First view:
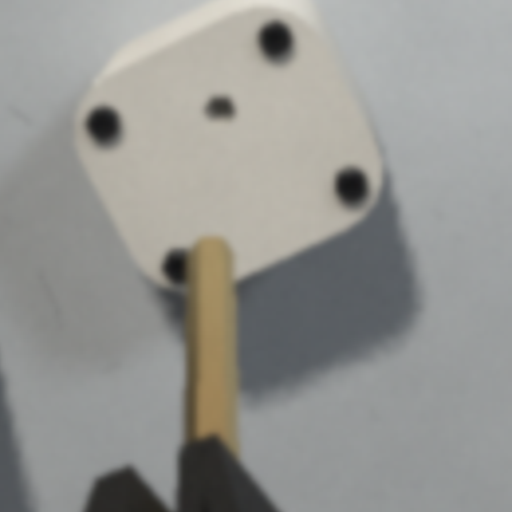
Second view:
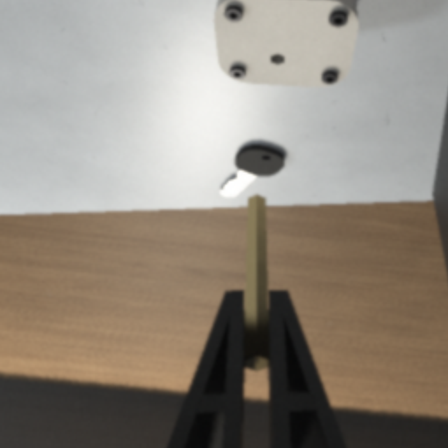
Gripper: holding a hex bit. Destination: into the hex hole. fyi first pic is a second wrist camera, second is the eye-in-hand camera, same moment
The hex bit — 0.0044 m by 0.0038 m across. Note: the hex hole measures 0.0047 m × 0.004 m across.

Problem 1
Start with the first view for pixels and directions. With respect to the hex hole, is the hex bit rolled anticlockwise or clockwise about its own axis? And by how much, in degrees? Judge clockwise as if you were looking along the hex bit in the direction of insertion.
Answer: Unclear from this view: somewhere between 13 degrees clockwise and 17 degrees anticlockwise. I'd look again from closer, or from another side.

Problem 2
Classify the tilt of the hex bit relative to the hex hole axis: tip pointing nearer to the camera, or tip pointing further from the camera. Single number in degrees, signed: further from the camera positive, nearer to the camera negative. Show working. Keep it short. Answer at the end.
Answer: If it were straight, the hex bit would be seen about 25° from end-on
It's seen about 44° from end-on
Its rear end leans 44 - 25 = 19° further from the camera, so its tip points nearer to the camera
So: -19

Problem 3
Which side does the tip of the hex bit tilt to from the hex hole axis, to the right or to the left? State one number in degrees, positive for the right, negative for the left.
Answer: -9
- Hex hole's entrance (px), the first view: [220, 111]
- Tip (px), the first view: [211, 250]
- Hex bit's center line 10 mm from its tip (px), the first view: [211, 335]
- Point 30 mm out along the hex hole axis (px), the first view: [197, 195]
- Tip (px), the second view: [256, 201]
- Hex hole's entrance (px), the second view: [277, 59]
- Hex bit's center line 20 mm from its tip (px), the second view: [256, 285]
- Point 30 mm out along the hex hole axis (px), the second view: [270, 153]
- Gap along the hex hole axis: 42.7 mm
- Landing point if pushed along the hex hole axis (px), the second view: [270, 55]
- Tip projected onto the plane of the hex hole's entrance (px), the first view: [238, 113]

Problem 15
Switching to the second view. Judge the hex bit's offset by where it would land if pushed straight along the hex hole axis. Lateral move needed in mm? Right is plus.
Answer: 2.2 mm

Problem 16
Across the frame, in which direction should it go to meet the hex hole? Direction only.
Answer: right

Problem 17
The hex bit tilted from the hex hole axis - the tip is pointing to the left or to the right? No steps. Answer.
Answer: Left

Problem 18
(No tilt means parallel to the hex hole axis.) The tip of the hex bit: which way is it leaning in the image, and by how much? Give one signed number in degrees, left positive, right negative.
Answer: 4°
